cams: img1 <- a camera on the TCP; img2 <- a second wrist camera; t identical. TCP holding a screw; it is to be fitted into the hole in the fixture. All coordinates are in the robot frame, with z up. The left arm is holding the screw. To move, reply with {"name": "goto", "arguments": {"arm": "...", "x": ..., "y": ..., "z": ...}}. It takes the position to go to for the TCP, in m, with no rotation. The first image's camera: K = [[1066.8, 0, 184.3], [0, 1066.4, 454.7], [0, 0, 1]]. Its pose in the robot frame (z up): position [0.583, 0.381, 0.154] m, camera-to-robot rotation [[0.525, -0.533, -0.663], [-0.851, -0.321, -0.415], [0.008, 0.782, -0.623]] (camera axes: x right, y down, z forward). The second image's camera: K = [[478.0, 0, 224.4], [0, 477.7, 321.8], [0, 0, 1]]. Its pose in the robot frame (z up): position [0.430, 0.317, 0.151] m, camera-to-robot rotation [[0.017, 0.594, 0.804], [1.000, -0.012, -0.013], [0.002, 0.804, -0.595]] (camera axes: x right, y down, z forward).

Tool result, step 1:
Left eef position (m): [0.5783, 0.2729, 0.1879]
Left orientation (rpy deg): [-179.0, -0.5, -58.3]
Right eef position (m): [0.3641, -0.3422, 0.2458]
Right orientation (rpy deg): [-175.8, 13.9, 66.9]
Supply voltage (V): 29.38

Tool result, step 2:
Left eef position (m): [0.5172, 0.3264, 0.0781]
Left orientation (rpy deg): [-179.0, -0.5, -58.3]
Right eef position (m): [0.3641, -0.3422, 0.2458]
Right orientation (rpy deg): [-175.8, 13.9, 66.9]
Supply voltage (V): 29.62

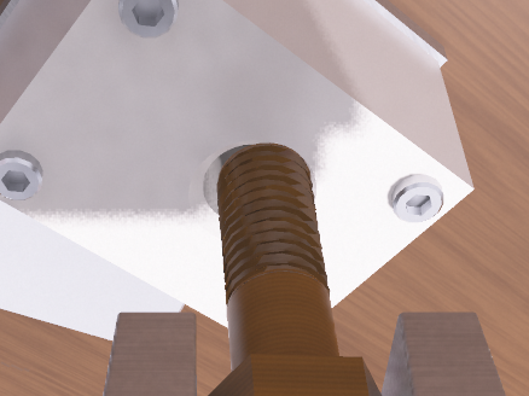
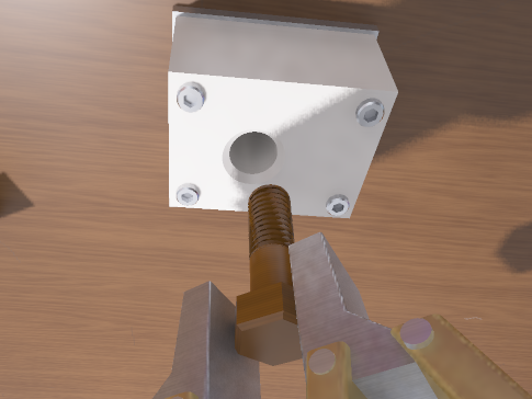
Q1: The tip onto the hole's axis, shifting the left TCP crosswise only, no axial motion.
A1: {"name": "goto", "arguments": {"arm": "left", "x": 0.5094, "y": 0.3222, "z": 0.0781}}
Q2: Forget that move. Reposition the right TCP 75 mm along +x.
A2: {"name": "goto", "arguments": {"arm": "right", "x": 0.4391, "y": -0.3422, "z": 0.2458}}
